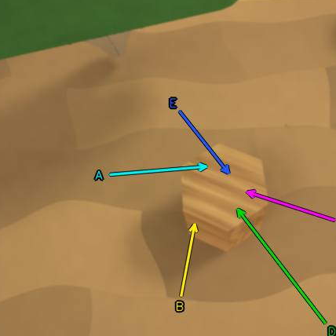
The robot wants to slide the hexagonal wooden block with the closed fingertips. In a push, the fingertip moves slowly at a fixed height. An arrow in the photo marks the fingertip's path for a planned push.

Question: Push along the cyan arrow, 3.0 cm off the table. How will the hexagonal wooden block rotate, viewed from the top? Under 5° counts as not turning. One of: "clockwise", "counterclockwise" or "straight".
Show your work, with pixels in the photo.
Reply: The push goes from [110, 174] to [205, 166].
In the photo, it goes mostly right.
The center of mass is at [223, 200]. Projected to the push's height, it's at [223, 191].
The push's line passes above the center of mass.
Pushing right, above the center of mass, turns it clockwise.
Answer: clockwise
